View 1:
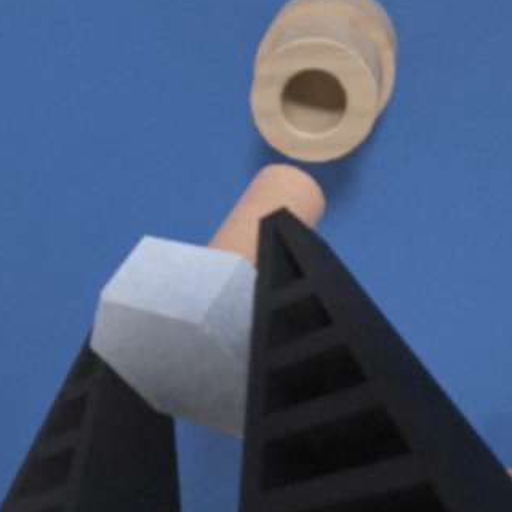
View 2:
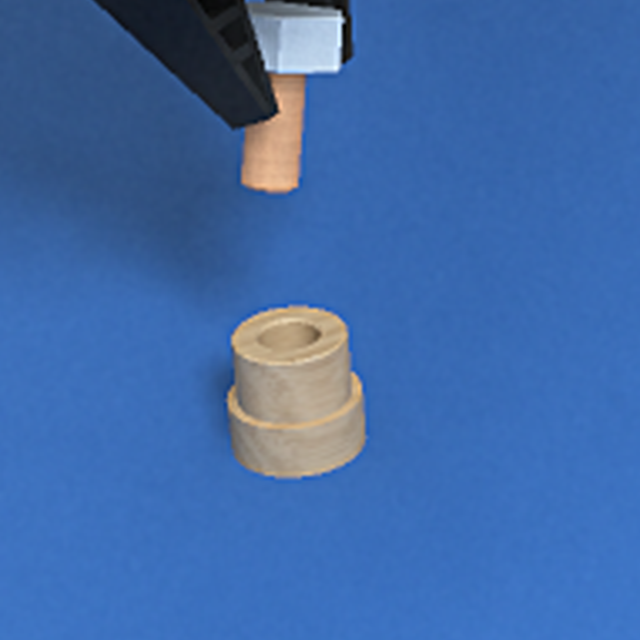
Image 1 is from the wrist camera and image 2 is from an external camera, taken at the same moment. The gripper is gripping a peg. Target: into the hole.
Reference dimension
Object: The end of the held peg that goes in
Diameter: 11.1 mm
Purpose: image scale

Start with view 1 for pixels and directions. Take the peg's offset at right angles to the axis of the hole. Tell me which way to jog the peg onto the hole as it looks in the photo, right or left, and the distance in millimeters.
Left, 1.3 millimeters
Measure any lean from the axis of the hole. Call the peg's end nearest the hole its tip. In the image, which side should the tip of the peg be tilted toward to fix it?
Left
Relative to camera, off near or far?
Near
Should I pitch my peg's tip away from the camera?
Yes.
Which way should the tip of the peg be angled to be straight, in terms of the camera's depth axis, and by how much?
Away from the camera, 15°
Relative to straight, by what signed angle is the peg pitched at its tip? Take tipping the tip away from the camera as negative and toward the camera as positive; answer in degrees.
+15°
